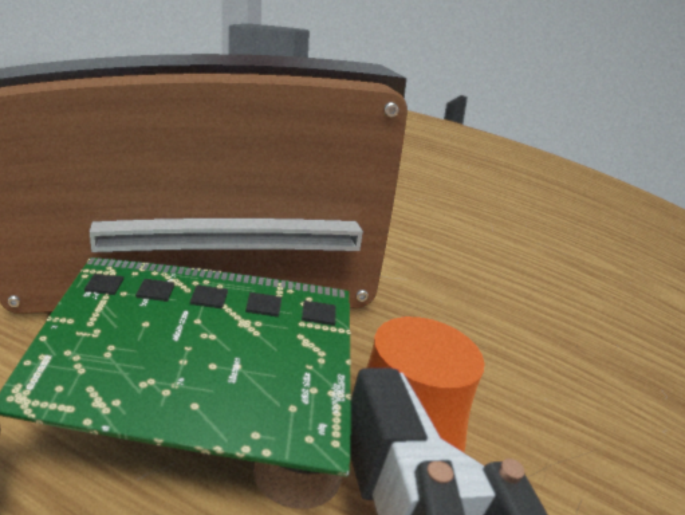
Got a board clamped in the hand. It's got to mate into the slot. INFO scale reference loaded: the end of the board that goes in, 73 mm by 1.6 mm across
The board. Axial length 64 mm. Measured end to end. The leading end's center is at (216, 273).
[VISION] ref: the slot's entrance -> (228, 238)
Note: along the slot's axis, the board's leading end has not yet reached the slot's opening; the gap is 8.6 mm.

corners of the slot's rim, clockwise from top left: (94, 235), (357, 235), (356, 247), (95, 247)
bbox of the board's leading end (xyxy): [95, 257, 343, 294]
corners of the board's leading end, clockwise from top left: (95, 257), (343, 289), (342, 294), (96, 262)
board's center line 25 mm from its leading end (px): (198, 324)
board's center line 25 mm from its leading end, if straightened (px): (223, 324)
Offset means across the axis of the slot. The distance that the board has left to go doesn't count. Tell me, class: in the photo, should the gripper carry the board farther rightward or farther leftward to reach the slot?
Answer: It should carry it farther rightward.
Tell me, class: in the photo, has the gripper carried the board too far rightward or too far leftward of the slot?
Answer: It has carried it too far leftward.
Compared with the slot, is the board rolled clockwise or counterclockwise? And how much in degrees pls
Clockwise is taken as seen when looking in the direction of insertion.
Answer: 1 degree clockwise
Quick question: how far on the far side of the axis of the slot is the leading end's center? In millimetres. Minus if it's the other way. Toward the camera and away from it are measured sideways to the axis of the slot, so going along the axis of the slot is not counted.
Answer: 5.8
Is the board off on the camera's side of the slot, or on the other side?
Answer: the other side
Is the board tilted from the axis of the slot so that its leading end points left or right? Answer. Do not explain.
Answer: right
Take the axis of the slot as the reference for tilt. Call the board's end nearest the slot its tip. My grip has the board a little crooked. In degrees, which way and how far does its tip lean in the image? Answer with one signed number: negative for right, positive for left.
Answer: -13°
